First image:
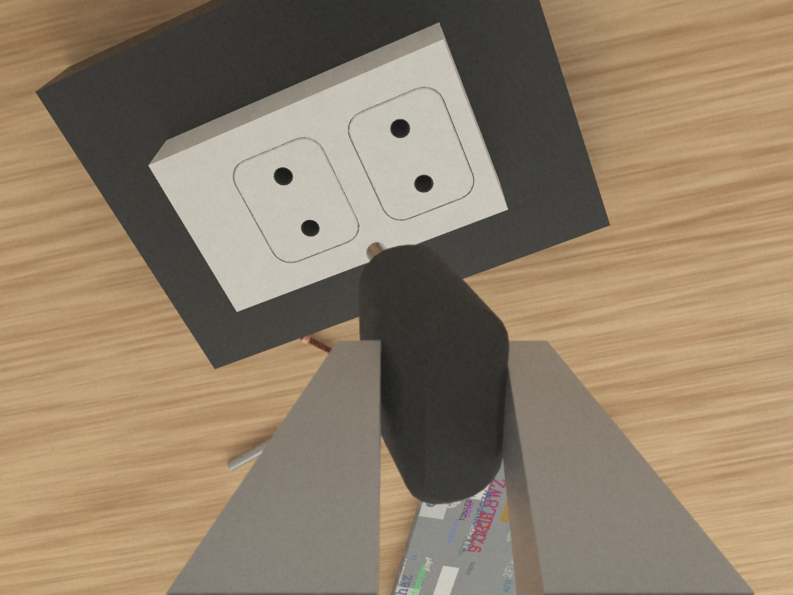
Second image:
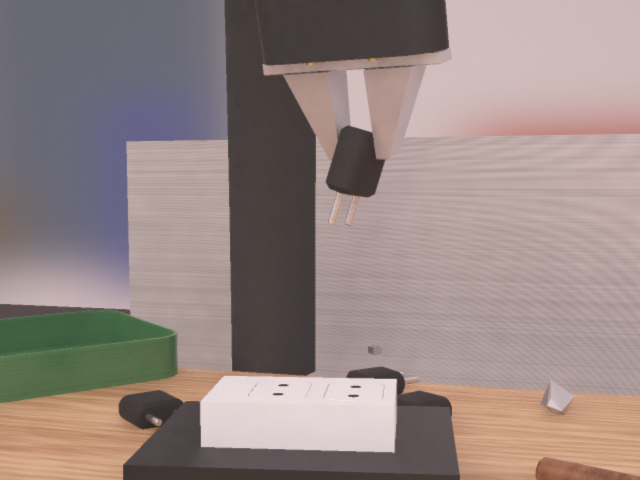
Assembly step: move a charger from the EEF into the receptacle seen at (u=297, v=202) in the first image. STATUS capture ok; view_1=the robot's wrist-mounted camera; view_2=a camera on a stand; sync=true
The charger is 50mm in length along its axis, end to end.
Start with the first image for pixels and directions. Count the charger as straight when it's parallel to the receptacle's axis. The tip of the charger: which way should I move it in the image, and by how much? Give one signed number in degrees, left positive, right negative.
-15°
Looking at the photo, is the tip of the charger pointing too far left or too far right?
It's pointing too far left.
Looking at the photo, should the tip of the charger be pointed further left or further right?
It should be pointed further right.
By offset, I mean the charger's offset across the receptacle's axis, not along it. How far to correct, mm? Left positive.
23 mm
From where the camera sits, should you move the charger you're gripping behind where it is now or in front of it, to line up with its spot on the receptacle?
Behind
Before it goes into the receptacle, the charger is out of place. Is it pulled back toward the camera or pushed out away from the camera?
Pulled back
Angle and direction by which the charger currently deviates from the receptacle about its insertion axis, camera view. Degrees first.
23° clockwise
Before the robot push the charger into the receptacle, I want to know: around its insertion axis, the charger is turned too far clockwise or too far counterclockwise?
Too far clockwise
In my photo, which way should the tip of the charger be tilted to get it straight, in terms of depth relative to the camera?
Toward the camera
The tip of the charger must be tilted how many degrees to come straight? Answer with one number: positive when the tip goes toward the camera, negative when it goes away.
+8°
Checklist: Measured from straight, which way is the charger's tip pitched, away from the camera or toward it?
The tip is pitched 8° away from the camera.
